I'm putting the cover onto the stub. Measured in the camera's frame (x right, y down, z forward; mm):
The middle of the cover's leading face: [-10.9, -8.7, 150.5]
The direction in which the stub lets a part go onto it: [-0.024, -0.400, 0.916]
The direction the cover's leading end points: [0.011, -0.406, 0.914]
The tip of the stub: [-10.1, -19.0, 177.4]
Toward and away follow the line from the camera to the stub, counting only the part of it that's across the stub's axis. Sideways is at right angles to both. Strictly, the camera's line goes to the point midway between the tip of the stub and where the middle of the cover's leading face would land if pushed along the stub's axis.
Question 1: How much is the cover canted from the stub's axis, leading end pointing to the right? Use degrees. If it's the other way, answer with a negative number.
2
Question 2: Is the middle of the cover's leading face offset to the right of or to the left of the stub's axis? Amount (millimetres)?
Left, 2 mm
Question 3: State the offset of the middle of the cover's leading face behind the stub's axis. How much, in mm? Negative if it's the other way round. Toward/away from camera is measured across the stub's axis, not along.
-1
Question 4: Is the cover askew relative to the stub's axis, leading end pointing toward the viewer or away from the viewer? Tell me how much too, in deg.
Toward, 1°
